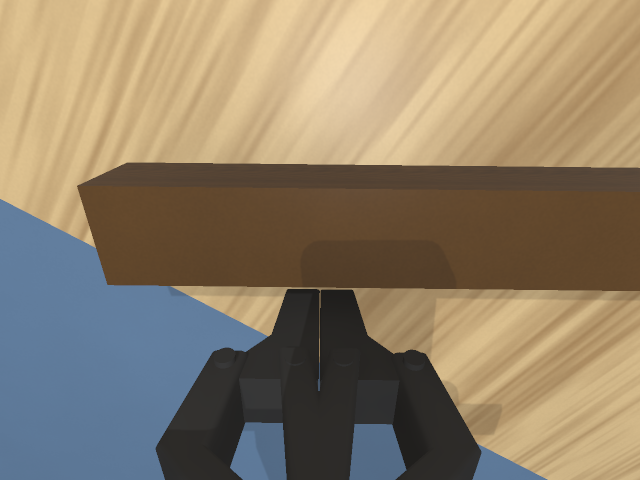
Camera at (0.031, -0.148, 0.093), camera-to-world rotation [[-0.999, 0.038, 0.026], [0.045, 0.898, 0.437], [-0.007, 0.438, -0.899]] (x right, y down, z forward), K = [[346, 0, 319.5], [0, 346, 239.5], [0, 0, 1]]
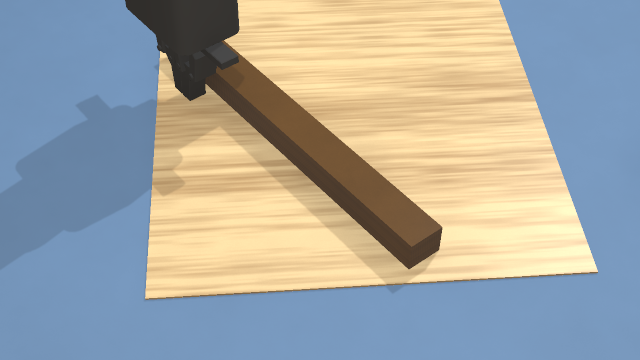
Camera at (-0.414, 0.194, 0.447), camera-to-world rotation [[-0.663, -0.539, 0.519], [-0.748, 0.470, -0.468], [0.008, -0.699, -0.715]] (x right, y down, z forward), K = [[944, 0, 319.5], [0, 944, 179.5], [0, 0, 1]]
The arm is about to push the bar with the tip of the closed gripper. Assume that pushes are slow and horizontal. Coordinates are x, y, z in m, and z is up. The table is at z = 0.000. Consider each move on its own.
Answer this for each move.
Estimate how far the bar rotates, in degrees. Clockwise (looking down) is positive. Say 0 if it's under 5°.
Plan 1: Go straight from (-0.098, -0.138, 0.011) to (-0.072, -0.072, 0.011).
23
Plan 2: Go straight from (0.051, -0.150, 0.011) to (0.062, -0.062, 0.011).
-25
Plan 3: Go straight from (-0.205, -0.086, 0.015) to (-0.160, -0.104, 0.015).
0
